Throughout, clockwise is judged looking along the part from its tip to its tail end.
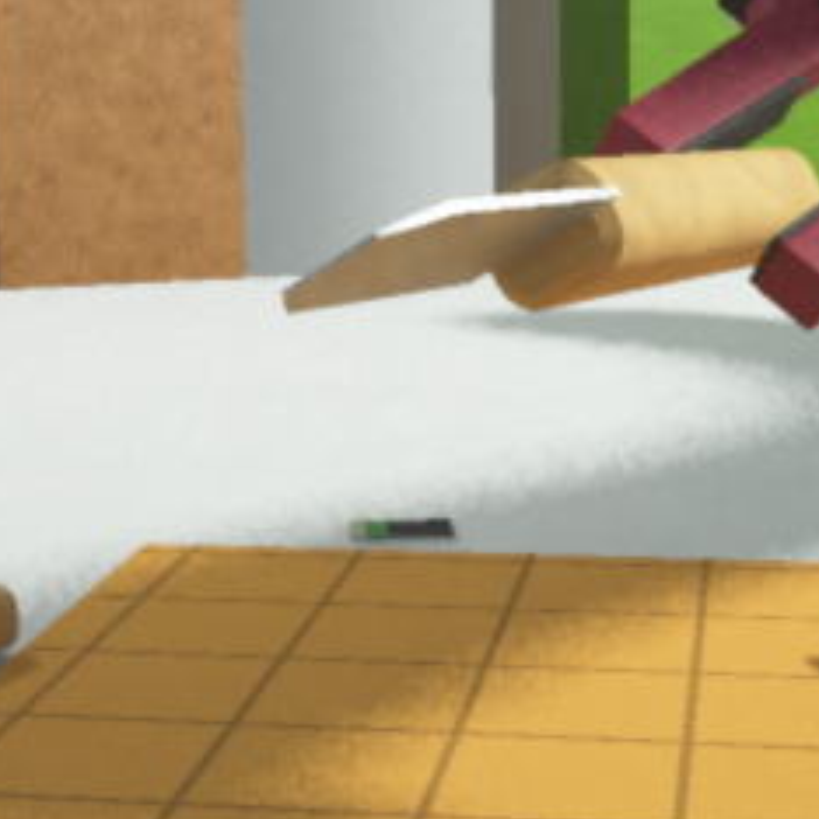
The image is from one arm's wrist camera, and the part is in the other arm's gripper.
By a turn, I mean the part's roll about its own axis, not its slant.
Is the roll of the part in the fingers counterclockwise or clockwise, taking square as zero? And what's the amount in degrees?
Clockwise, 24 deg
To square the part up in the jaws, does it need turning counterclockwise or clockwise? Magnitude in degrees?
Counterclockwise, 24 deg
